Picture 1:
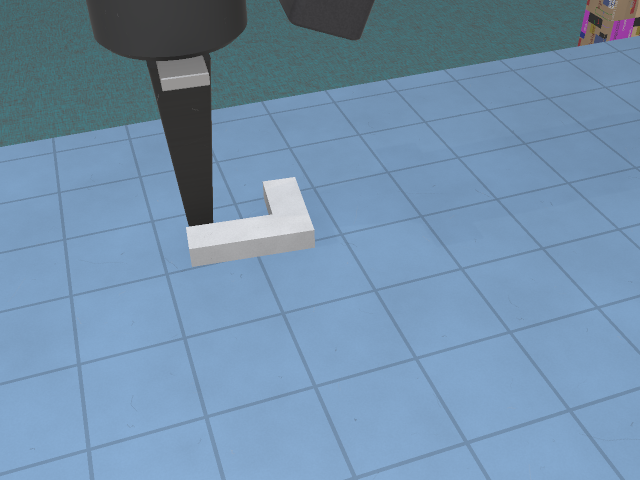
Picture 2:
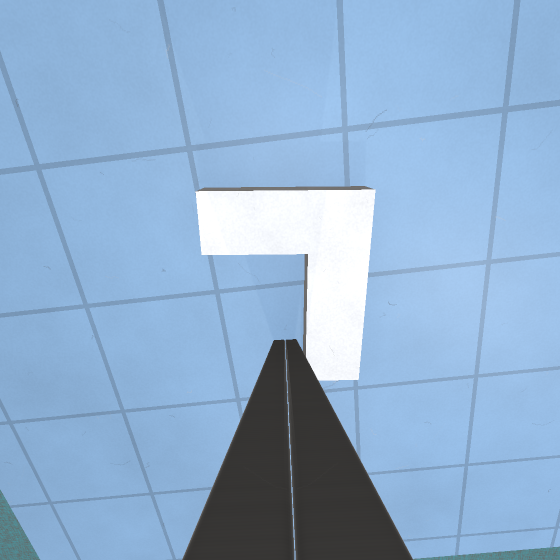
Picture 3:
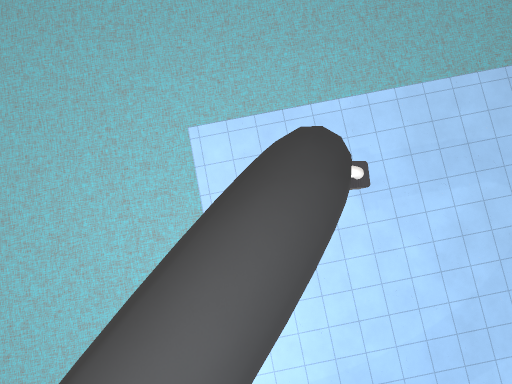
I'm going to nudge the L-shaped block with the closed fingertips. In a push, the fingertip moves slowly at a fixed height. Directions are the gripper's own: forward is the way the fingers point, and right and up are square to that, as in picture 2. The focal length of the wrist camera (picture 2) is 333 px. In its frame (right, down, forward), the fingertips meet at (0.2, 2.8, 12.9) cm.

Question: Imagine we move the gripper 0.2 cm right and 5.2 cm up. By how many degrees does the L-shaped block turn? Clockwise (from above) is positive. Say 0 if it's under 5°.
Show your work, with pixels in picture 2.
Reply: The push goes from (285, 352) to (285, 219).
In picture 2, it goes mostly up.
The center of mass is at (308, 266).
The push's line passes left of the center of mass.
Pushing up, left of the center of mass, turns it clockwise.
Answer: 7

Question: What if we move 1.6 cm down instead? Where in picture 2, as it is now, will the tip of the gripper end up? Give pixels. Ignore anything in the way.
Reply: (287, 387)

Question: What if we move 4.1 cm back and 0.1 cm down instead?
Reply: (289, 438)
